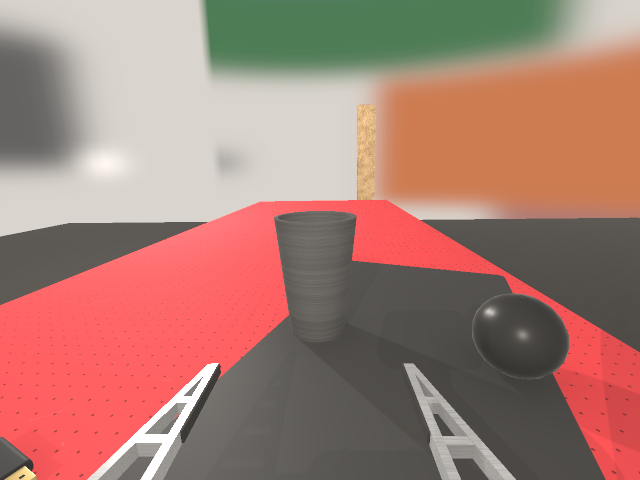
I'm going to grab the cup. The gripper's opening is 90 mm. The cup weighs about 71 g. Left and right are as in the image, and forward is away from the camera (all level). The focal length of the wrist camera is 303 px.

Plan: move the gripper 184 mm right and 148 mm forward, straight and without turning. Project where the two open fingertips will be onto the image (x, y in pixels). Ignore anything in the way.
(457, 268) and (551, 267)

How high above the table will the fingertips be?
53 mm

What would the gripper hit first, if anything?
The ball

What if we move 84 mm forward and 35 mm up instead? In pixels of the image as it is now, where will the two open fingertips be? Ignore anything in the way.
(252, 256) and (373, 254)

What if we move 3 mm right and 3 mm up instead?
(226, 363) and (407, 363)
